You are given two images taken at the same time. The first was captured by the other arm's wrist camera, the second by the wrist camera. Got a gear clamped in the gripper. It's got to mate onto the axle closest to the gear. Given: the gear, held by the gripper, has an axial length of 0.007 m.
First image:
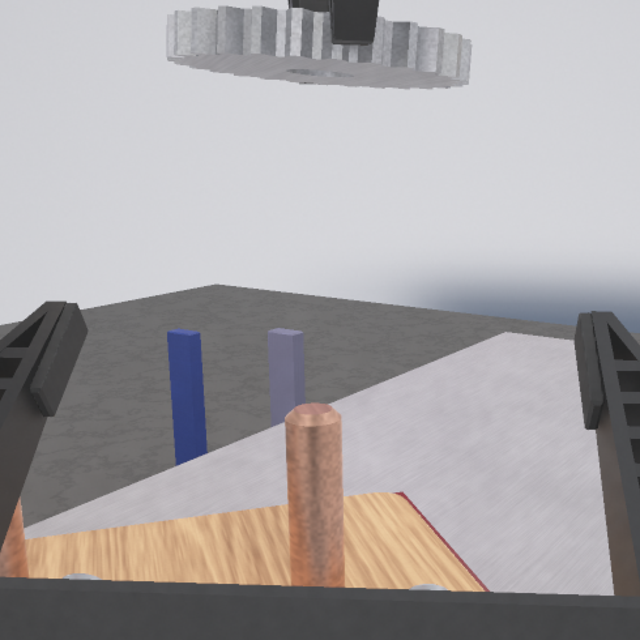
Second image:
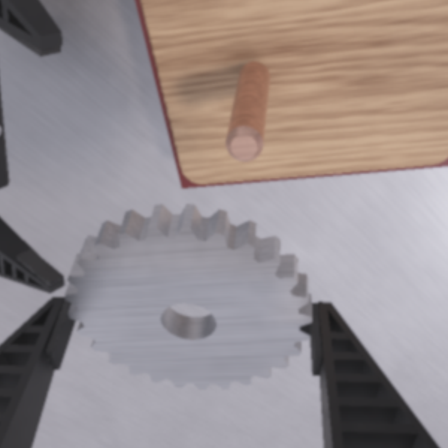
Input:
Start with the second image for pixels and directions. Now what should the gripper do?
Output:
Tilt the gear's back end 4.1° nearer to the camera, pivoting on its leading end. Shift the gear 7 mm to the right and 4 mm nearer to the camera. Then slide it straight on.
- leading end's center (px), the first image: [320, 73]
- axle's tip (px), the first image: [313, 408]
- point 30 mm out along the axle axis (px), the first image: [309, 276]
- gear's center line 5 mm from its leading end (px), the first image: [321, 46]
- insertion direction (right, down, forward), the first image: [0.00, 0.97, 0.24]
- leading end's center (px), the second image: [192, 299]
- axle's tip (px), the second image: [243, 147]
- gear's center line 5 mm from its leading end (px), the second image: [189, 314]
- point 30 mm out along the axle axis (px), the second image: [236, 197]
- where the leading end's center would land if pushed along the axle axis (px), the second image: [222, 153]
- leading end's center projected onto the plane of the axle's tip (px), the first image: [328, 418]
